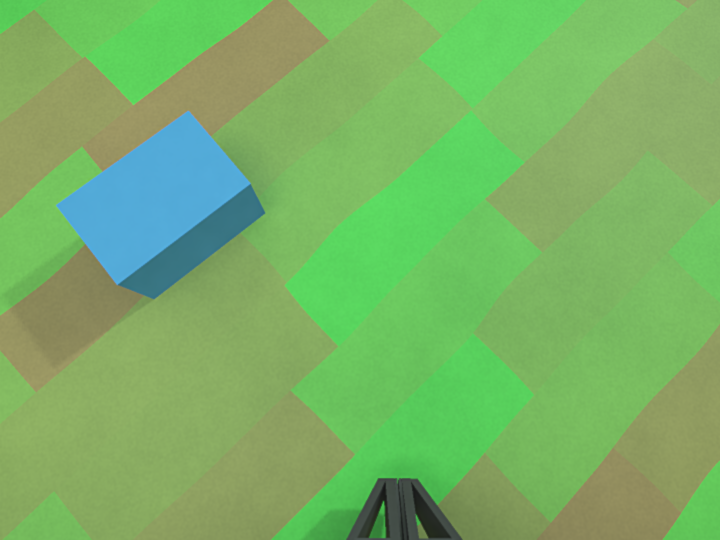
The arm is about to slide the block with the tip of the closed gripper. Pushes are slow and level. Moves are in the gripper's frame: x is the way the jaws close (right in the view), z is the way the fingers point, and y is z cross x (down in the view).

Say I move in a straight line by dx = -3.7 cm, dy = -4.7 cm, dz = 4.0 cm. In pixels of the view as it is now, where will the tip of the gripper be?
(223, 181)

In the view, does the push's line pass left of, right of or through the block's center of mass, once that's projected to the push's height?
Right of it

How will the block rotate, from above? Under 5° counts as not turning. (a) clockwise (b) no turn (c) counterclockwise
c

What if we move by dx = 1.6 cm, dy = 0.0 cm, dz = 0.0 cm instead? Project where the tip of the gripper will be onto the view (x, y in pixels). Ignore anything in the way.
(480, 488)
